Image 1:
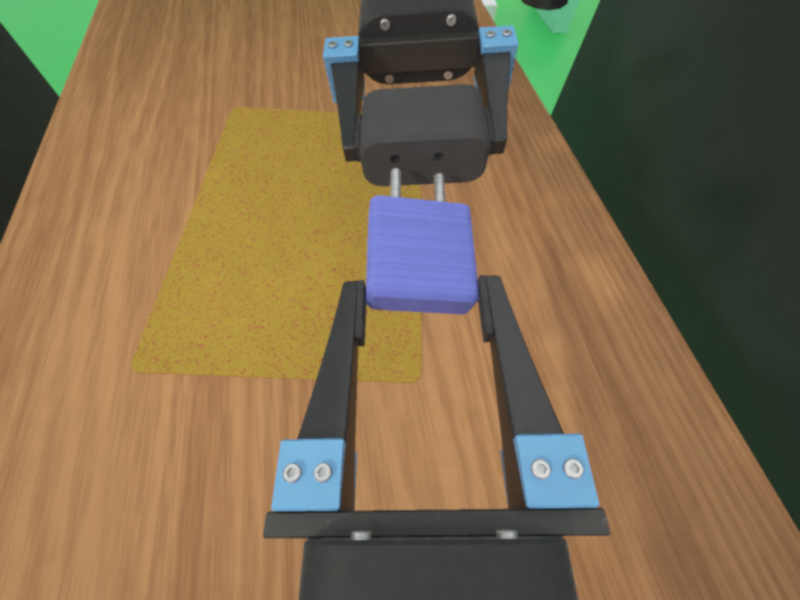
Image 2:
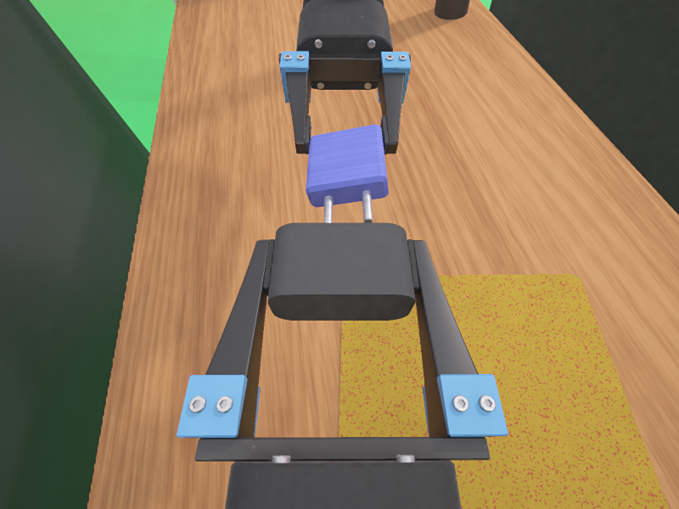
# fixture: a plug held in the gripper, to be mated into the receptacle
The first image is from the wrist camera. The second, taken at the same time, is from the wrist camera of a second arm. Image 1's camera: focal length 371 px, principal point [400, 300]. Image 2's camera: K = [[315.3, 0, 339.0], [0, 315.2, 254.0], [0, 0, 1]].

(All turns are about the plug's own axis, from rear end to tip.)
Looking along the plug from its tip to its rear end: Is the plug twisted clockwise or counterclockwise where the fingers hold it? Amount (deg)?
Counterclockwise, 12 degrees
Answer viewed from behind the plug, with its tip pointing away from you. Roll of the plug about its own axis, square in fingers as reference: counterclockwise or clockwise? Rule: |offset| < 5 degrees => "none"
Clockwise
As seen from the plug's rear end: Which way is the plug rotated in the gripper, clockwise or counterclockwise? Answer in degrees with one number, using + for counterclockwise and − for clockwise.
-12
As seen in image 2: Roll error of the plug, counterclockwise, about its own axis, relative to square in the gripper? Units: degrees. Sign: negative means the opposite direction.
12
